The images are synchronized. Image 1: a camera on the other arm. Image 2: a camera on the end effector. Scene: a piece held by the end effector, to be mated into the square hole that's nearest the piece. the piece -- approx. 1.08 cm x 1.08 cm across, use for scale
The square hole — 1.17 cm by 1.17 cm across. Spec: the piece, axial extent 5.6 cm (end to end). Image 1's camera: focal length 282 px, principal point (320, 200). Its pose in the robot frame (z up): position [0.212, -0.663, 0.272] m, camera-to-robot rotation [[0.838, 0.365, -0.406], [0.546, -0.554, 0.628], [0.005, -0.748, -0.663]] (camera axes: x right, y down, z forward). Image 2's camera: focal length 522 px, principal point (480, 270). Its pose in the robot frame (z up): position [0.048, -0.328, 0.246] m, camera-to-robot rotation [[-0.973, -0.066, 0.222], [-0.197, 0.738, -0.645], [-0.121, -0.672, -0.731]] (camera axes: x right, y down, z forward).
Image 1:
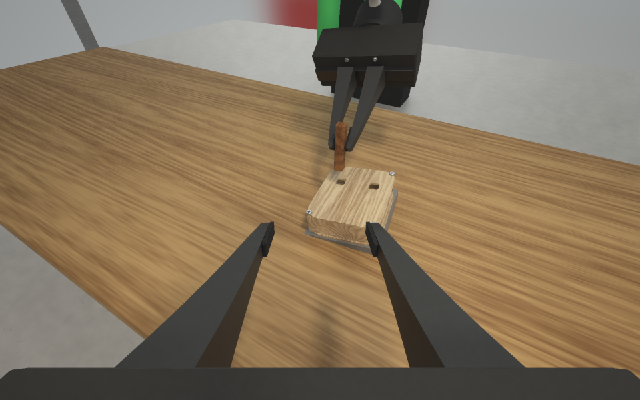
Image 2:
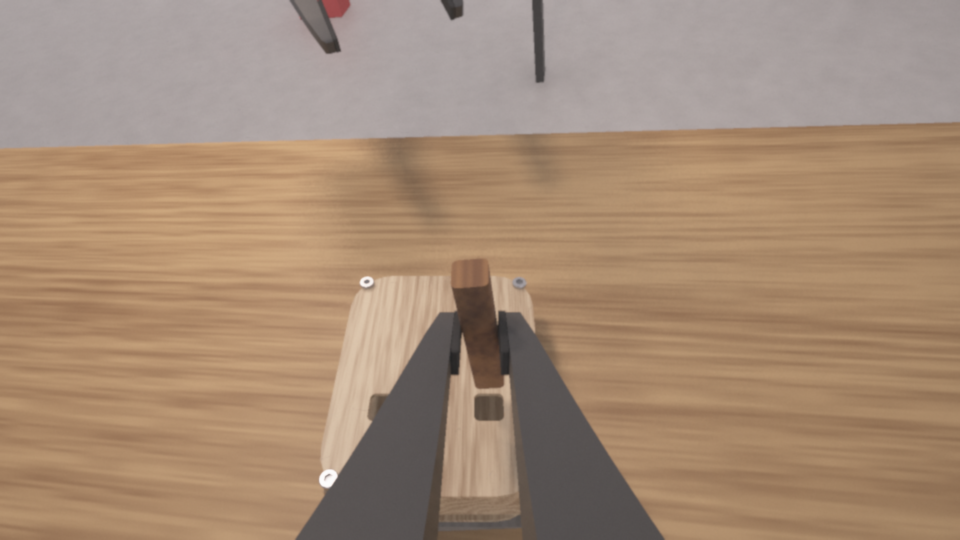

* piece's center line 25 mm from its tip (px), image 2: (481, 335)
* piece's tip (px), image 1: (339, 168)
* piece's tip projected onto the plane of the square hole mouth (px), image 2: (488, 402)
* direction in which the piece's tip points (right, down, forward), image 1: [0.00, 0.75, 0.66]
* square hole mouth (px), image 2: (488, 406)
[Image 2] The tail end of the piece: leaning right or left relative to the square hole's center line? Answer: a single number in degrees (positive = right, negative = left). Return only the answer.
-7
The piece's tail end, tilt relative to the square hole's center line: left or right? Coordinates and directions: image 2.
left
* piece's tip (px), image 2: (489, 375)
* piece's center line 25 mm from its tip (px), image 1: (340, 150)
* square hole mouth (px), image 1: (340, 181)
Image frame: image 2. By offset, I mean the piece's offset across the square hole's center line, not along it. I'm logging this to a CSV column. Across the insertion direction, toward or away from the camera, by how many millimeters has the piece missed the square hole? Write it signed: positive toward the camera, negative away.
-2
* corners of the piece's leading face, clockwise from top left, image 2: (474, 363), (503, 361), (504, 387), (474, 389)
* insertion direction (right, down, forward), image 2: [0.00, 0.68, 0.74]
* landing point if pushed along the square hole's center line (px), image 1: (340, 182)
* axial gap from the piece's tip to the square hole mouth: 20 mm
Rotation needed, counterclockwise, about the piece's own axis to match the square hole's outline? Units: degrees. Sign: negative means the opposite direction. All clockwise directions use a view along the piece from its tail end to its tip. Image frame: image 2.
0
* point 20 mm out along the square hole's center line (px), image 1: (339, 167)
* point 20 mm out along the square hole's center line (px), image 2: (489, 380)
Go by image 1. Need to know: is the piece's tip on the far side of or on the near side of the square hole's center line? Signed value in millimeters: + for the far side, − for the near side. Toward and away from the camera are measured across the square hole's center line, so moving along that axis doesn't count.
-2
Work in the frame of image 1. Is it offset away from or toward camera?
Toward
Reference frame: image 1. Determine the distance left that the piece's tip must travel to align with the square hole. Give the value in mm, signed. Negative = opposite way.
-1
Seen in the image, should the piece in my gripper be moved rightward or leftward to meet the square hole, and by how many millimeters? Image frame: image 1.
Rightward, 1 mm
